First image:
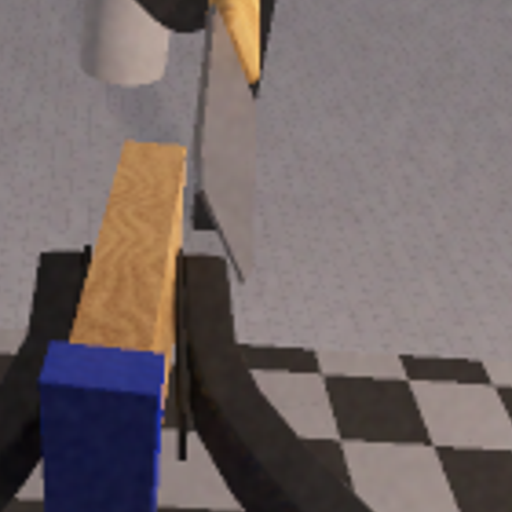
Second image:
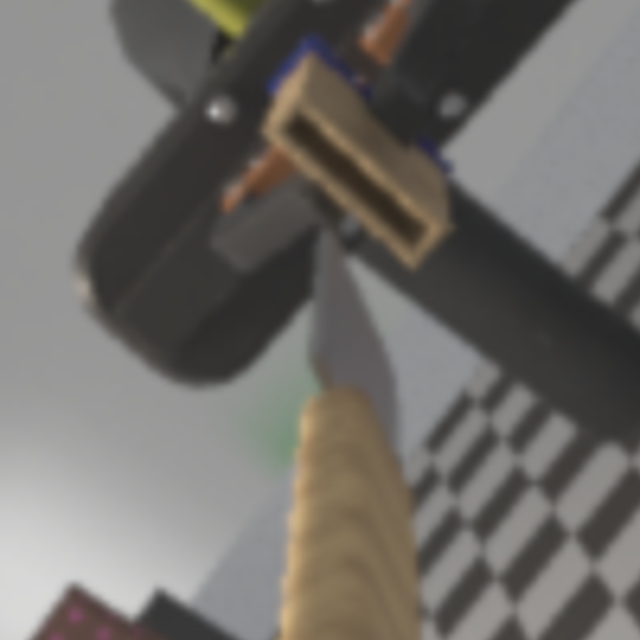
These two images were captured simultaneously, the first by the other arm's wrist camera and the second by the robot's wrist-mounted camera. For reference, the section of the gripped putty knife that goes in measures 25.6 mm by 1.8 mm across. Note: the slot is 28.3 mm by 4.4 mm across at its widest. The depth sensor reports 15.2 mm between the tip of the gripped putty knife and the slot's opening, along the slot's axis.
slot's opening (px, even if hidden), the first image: (151, 237)
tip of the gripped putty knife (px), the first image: (222, 238)
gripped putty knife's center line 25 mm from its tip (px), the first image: (226, 159)
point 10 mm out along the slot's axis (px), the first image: (159, 200)
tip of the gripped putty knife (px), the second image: (359, 294)
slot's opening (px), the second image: (358, 181)
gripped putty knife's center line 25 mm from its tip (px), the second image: (358, 340)
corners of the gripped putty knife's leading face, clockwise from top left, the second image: (331, 238), (336, 236), (386, 348), (381, 351)
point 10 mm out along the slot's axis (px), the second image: (357, 195)
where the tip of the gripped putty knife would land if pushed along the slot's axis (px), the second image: (360, 268)
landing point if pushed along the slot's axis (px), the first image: (217, 297)

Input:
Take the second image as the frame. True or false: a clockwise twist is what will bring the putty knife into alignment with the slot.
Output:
False

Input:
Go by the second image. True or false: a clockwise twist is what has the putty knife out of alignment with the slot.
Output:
True

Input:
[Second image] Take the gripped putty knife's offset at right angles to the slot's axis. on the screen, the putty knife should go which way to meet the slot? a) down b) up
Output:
b

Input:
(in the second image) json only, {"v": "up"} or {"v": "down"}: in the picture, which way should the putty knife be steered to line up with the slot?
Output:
{"v": "up"}

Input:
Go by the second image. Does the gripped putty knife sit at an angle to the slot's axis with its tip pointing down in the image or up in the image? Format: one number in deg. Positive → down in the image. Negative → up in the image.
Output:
0.8

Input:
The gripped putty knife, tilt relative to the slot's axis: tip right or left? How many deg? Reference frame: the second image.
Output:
0.9° left

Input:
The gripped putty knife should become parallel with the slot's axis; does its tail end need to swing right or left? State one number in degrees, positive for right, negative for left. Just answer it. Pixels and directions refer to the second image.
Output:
-0.9

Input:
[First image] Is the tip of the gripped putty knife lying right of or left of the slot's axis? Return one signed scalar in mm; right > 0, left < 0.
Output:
10.8
